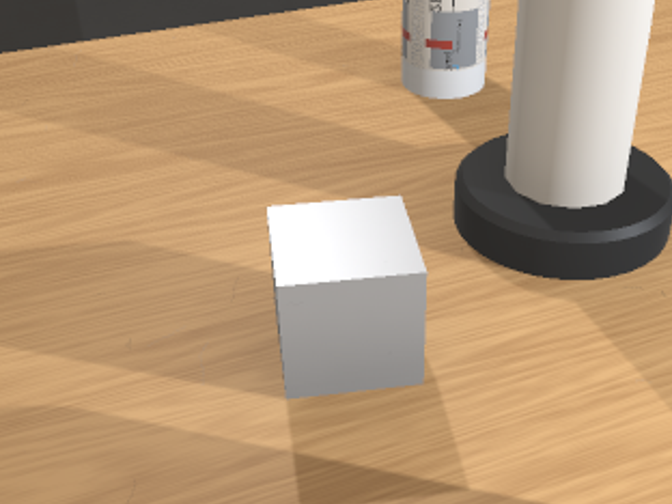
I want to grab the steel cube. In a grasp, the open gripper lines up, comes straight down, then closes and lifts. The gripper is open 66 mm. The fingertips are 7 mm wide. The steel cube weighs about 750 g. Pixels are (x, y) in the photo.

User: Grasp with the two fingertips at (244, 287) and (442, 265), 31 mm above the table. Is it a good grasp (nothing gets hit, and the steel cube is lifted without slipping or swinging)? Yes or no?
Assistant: Yes
